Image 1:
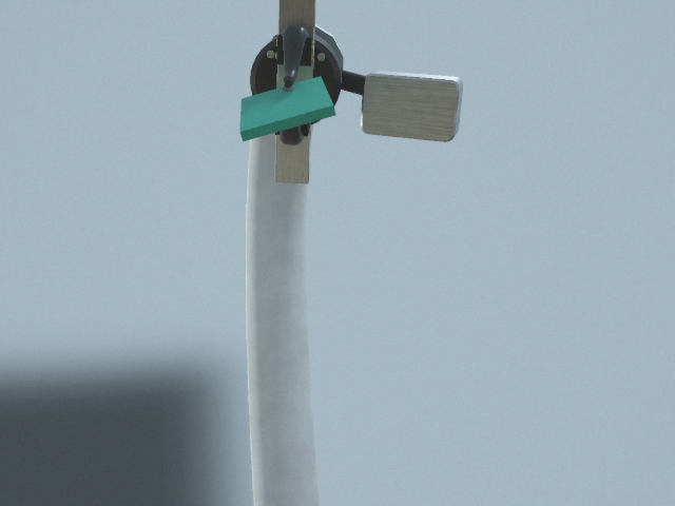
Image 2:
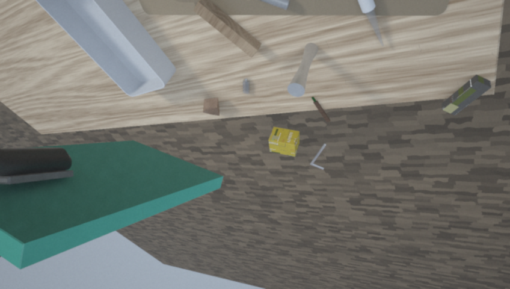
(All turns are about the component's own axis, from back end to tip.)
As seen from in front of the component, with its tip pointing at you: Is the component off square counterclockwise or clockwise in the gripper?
Counterclockwise
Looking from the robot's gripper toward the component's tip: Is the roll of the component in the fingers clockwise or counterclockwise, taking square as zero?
Clockwise
